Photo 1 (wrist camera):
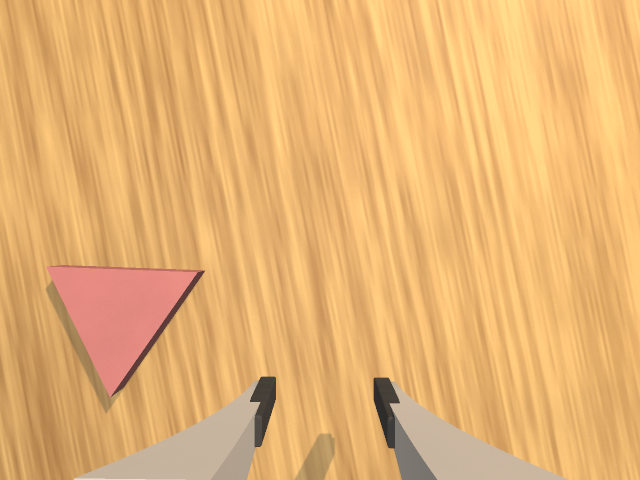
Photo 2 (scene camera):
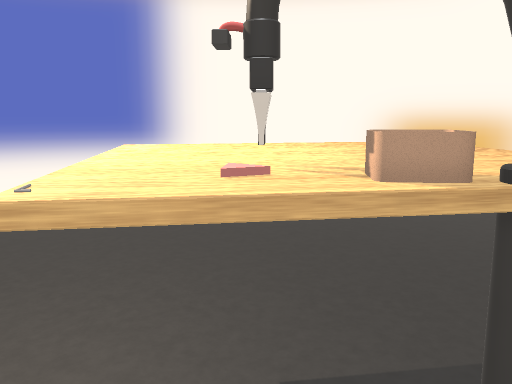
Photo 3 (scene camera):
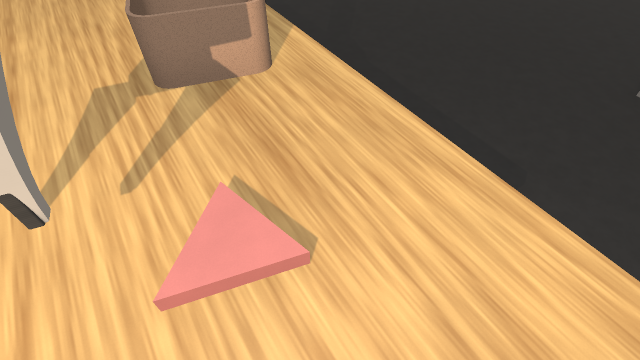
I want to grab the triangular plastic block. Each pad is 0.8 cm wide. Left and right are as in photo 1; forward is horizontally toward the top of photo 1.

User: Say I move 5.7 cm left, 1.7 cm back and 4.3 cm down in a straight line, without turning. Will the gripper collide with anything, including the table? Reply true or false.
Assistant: true
